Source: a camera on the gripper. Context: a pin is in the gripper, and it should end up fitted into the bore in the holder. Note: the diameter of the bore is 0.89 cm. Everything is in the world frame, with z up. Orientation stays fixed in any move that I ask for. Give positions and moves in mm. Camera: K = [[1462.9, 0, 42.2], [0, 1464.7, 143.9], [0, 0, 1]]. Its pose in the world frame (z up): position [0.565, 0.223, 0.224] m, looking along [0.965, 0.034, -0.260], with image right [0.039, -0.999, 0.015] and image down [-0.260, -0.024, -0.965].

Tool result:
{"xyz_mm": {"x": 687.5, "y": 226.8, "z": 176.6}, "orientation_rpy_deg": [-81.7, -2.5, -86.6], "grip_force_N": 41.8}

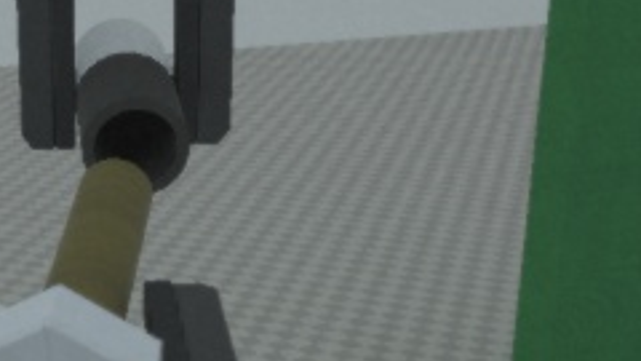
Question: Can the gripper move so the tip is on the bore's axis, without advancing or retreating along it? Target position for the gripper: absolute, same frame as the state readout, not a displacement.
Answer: {"x": 687.2, "y": 224.4, "z": 179.4}
